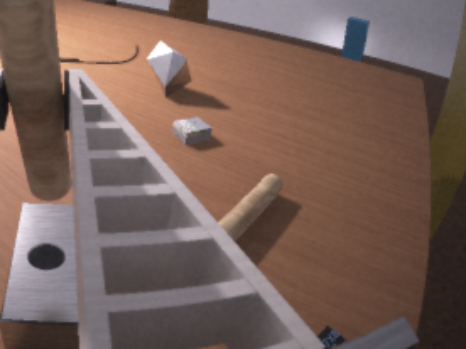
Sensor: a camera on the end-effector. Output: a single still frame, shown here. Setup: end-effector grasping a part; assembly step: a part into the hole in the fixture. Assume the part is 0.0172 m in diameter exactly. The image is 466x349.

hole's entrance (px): (46, 256)
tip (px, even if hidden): (50, 186)
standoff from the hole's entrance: 46.4 mm
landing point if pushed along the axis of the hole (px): (51, 262)

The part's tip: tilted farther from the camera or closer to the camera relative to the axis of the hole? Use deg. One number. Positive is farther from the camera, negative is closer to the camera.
18

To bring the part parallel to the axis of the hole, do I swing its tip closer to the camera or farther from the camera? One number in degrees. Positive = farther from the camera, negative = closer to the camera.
-18

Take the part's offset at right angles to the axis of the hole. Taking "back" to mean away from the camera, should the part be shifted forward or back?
back

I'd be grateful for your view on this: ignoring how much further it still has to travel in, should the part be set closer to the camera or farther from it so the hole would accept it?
farther

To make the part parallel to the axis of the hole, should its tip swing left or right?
left
